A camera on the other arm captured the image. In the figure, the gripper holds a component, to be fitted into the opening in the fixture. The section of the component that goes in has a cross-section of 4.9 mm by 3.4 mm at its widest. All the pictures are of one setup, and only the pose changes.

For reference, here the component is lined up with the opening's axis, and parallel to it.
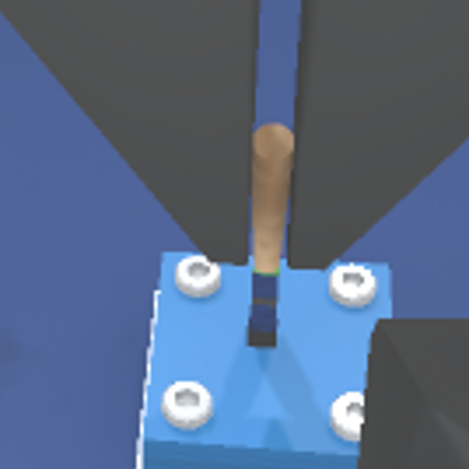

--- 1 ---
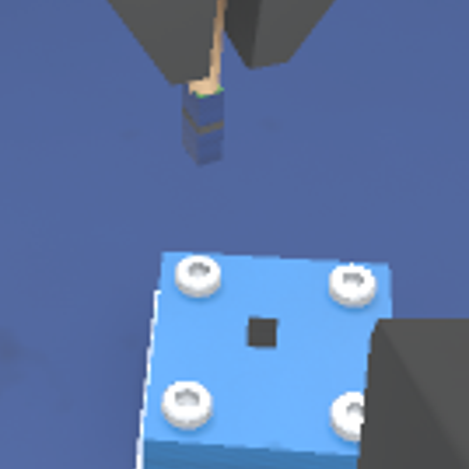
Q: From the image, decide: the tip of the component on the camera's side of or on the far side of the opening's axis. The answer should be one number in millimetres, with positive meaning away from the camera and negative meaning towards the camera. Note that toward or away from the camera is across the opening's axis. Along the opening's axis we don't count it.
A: 3.8
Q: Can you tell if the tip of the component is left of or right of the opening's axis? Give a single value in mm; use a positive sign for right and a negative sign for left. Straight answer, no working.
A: -8.9
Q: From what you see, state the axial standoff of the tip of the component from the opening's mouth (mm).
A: 29.5 mm

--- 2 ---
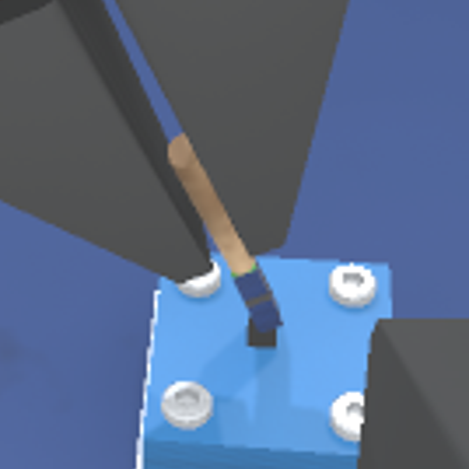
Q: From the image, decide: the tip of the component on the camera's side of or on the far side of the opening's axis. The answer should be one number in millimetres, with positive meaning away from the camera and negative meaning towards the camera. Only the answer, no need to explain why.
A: 0.8
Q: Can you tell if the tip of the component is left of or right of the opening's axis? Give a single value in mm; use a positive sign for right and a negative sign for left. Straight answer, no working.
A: 0.8
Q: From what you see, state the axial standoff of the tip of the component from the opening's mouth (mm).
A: 2.3 mm

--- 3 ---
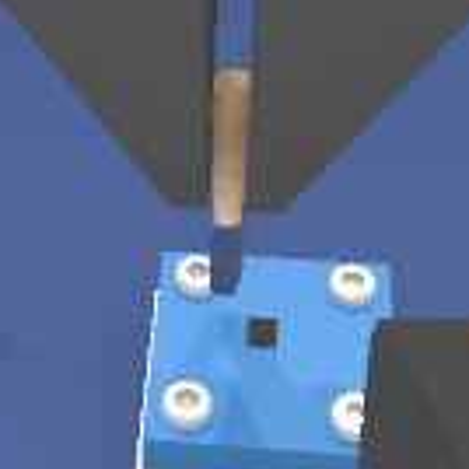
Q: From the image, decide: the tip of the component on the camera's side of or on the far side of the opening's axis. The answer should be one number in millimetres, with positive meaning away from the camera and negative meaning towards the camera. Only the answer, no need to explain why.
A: 4.3
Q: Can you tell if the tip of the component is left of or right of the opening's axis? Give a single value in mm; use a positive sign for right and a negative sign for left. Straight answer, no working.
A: -5.3
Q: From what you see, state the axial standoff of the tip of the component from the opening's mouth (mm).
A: 4.6 mm

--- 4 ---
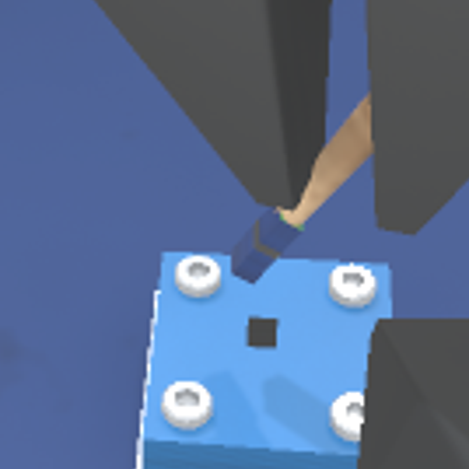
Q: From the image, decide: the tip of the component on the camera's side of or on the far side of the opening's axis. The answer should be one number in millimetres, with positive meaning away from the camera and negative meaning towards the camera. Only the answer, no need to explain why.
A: 0.1
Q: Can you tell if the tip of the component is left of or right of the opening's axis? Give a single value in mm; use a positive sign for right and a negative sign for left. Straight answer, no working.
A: -3.2
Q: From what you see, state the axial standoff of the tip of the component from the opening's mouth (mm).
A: 12.6 mm

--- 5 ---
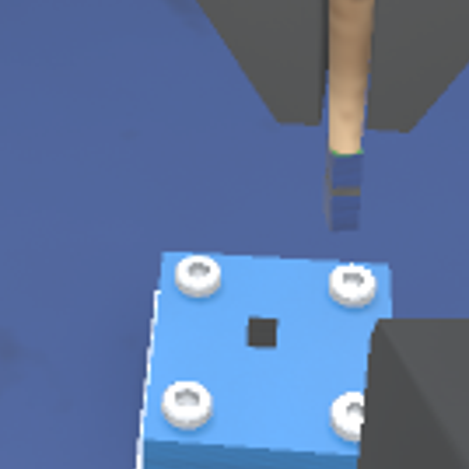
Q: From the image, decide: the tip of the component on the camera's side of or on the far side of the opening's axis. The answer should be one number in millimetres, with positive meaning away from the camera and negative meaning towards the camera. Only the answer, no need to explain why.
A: -5.1
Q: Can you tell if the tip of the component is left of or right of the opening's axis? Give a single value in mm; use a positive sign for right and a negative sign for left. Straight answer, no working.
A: 8.9
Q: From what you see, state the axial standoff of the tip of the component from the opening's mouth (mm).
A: 27.7 mm
